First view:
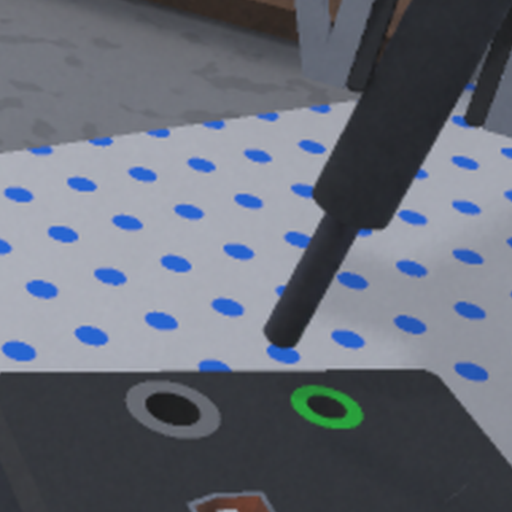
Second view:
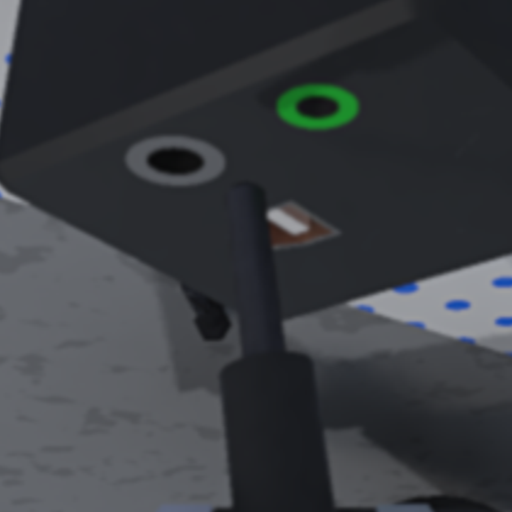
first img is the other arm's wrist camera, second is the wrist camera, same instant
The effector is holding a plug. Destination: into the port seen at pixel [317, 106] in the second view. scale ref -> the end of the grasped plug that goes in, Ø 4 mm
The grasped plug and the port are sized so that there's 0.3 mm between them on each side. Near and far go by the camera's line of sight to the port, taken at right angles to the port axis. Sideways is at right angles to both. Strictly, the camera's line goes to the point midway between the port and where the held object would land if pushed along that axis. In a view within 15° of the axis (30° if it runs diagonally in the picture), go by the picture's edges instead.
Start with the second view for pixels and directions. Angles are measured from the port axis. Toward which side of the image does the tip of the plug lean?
Left

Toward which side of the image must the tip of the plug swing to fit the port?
Right

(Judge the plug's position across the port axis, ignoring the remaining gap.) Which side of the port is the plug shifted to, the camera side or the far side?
The far side, 3 mm.

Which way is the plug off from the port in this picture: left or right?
left

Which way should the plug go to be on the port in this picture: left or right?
right
